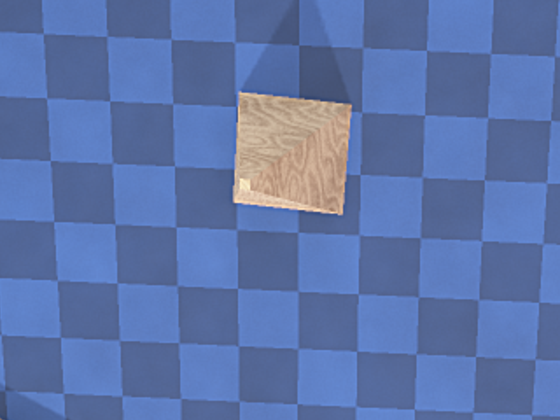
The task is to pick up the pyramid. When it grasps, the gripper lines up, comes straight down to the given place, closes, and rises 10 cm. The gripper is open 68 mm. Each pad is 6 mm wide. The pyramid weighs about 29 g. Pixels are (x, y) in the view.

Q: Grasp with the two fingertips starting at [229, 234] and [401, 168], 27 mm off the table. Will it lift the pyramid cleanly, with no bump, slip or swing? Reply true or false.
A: false
